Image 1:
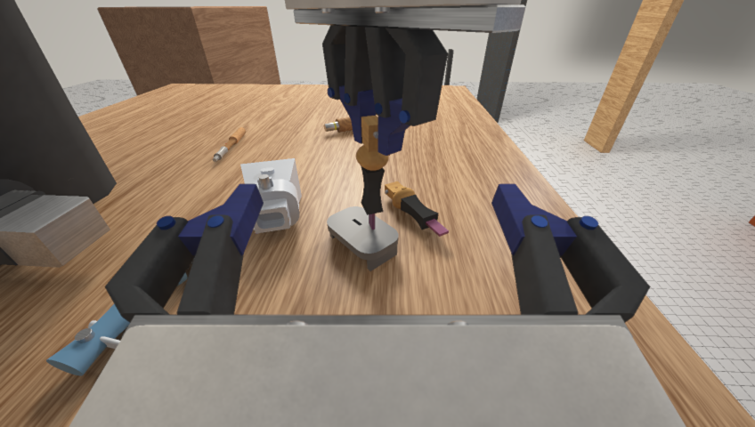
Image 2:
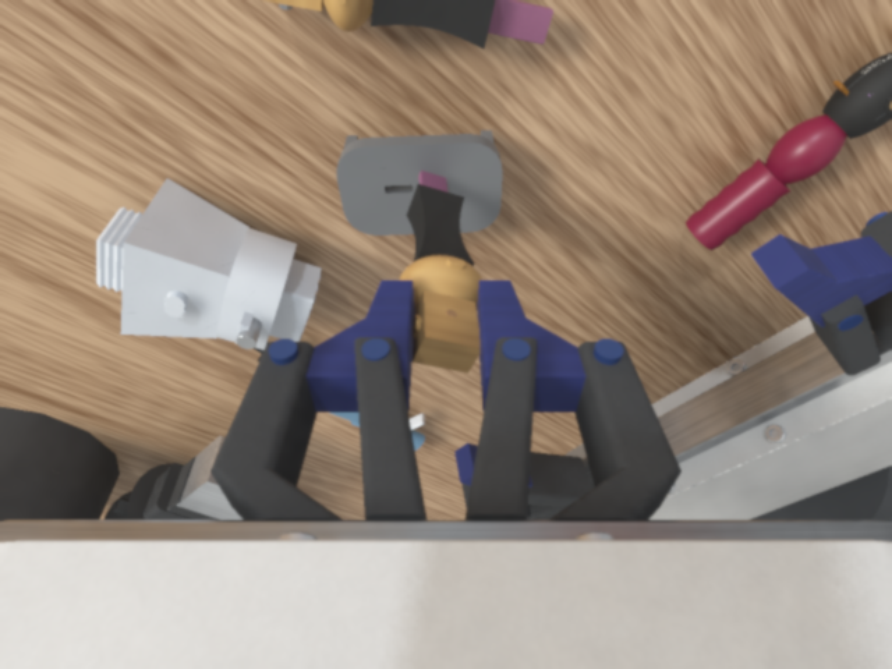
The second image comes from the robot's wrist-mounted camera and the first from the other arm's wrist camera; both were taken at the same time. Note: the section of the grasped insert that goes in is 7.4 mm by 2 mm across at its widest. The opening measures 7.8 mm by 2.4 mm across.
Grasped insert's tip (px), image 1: [371, 226]
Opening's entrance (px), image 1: [357, 222]
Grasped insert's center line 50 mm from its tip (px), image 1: [372, 148]
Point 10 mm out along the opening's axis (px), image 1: [356, 208]
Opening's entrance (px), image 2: [399, 189]
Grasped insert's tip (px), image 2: [432, 176]
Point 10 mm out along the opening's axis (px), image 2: [397, 209]
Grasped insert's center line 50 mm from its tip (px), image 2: [443, 304]
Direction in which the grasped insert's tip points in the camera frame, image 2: [-0.06, -0.73, 0.69]
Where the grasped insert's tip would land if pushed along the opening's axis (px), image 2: [432, 175]
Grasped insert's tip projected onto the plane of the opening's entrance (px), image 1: [371, 226]

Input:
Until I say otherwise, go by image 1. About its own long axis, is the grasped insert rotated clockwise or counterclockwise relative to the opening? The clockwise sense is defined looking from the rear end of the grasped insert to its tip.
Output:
Clockwise

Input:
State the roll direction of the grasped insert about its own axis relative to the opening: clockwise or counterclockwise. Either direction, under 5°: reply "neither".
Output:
Clockwise

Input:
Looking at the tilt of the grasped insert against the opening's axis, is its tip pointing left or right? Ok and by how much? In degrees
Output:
Left, 1°

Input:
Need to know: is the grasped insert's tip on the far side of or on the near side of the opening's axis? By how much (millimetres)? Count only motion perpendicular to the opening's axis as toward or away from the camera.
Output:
Near side, 5.2 mm

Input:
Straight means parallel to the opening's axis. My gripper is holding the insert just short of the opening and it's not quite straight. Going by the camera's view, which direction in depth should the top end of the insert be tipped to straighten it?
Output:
Away from the camera

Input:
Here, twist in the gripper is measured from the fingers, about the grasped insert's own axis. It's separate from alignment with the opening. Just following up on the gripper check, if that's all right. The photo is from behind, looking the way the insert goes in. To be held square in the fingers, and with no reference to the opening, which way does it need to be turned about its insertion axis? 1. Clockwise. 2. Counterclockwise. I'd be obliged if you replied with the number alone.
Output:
2
